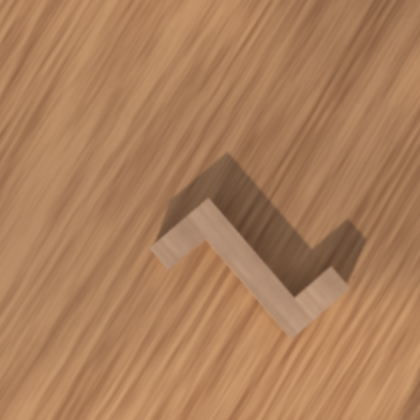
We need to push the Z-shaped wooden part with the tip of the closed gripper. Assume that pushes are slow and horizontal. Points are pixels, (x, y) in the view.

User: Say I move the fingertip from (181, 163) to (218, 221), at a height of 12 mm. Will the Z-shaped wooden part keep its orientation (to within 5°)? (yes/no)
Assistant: yes
